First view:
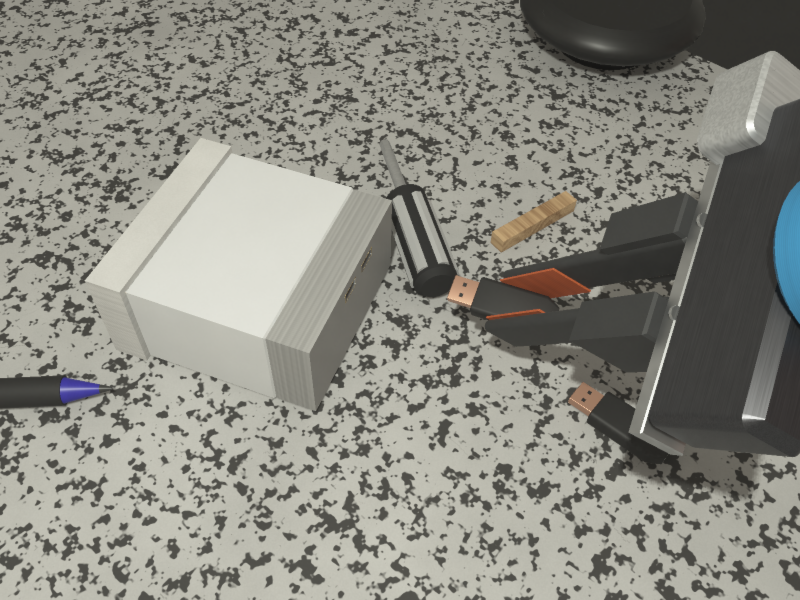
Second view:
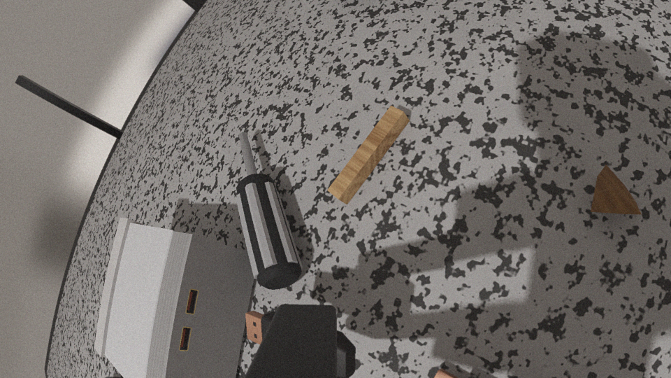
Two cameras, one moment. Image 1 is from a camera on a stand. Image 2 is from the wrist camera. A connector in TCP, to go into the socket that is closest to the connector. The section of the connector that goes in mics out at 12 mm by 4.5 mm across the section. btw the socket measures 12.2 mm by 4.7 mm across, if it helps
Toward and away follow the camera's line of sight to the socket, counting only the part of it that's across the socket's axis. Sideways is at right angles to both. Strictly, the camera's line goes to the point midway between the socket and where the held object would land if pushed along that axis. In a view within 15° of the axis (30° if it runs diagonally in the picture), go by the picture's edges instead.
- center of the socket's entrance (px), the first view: [366, 259]
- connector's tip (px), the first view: [451, 288]
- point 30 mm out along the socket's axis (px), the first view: [426, 277]
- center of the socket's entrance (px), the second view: [192, 301]
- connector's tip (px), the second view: [250, 324]
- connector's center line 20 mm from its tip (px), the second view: [284, 338]
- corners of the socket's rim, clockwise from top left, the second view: [190, 289], [198, 290], [193, 313], [186, 312]
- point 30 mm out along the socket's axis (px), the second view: [228, 316]
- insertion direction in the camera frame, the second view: [-0.83, 0.02, 0.55]
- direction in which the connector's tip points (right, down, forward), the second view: [-0.81, 0.01, 0.59]
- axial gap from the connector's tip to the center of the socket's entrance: 43 mm
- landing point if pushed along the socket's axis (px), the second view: [195, 302]
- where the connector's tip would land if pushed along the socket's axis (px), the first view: [366, 262]

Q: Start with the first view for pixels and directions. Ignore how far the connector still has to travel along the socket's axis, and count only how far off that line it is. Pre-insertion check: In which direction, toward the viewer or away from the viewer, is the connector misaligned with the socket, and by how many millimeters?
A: Away from the viewer, 1 mm

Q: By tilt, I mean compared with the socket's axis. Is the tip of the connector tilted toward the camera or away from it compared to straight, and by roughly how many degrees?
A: Away from the camera, 3°

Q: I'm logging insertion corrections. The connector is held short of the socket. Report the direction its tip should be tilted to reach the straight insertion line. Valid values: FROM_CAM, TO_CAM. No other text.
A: TO_CAM

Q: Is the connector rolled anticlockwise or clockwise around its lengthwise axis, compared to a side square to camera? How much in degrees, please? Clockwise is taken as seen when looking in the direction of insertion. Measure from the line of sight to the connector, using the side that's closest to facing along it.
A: 18 degrees clockwise

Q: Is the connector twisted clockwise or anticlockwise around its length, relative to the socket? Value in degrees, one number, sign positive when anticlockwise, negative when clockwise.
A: 21

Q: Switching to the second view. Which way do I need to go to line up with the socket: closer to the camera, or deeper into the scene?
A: Closer to the camera.

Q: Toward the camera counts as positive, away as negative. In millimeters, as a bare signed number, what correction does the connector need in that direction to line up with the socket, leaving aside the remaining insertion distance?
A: 2
